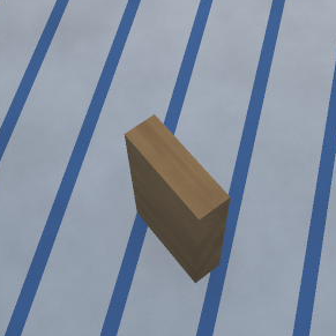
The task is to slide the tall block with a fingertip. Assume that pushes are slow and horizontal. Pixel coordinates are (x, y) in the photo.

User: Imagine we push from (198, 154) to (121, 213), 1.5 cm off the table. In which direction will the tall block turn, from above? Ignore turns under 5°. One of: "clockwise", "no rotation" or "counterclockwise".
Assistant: counterclockwise
